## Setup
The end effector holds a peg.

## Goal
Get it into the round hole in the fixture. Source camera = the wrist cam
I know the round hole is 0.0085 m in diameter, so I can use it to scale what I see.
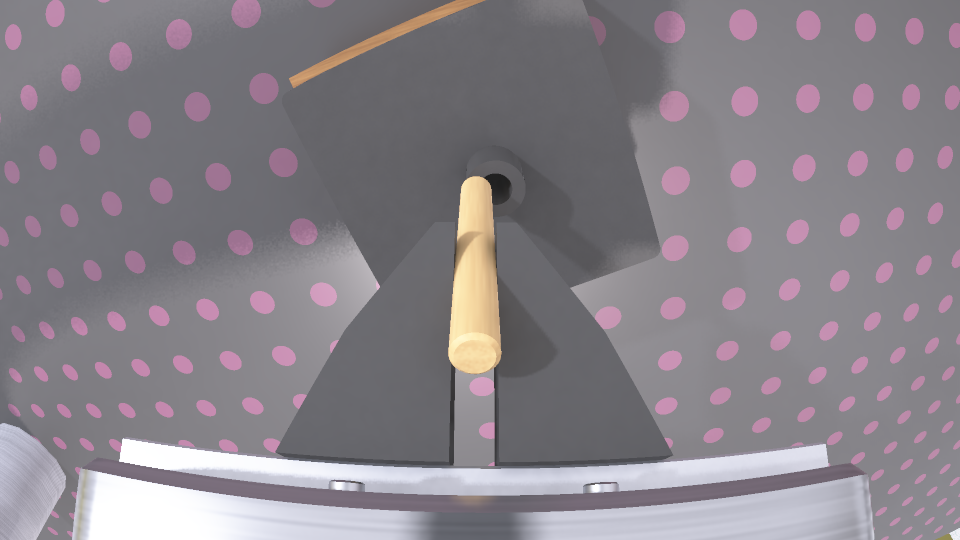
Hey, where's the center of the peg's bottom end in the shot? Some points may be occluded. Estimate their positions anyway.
(476, 189)
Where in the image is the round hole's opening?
(495, 189)
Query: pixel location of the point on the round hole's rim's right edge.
(512, 188)
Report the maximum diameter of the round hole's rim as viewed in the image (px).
34 px
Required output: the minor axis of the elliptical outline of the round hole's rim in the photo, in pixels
31 px
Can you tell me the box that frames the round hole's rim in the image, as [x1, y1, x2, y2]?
[478, 173, 512, 205]
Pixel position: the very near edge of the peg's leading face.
(475, 178)
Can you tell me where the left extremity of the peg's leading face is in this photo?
(464, 190)
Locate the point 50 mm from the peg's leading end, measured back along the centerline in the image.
(475, 293)
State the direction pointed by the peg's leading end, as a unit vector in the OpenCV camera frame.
[0.00, -0.48, 0.88]
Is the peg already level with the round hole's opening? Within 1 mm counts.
Yes
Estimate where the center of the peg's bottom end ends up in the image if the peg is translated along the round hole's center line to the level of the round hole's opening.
(476, 189)
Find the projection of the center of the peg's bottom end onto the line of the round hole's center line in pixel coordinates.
(495, 189)
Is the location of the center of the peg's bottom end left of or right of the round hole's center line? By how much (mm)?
Left, 4.8 mm
